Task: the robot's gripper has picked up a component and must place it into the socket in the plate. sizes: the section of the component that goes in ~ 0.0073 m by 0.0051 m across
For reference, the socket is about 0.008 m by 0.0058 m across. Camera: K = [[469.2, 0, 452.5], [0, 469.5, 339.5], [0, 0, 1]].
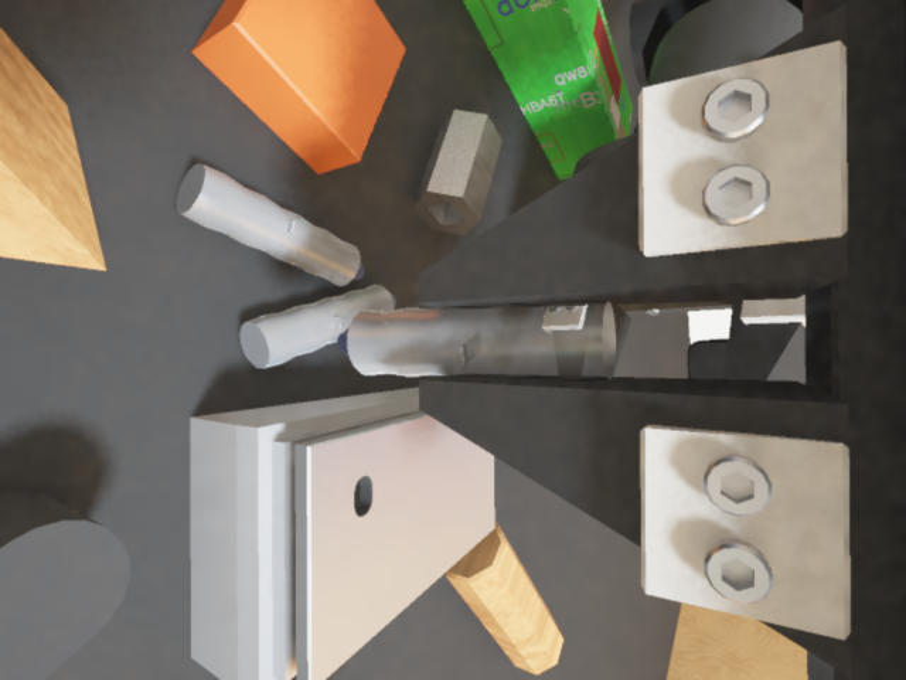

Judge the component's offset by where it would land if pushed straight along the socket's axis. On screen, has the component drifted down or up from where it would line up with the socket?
Up
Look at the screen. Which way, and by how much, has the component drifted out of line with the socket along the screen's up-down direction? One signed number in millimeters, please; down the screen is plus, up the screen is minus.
-28.8 mm
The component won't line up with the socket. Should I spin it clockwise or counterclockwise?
Spin it 20° clockwise.
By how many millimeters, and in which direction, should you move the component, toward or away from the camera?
16.3 mm away from the camera
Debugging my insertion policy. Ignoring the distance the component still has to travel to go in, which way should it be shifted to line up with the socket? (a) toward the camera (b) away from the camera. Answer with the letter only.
b
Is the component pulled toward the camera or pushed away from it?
pulled
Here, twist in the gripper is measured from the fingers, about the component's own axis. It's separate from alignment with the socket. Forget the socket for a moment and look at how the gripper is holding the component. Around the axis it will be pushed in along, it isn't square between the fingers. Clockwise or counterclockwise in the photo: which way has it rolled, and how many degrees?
counterclockwise, 20 degrees
